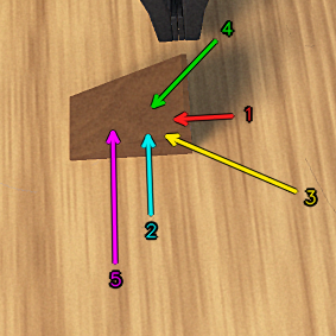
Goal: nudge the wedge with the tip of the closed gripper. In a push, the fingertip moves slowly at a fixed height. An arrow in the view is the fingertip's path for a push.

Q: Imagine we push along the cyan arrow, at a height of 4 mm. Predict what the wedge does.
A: It slides along with almost no turn.
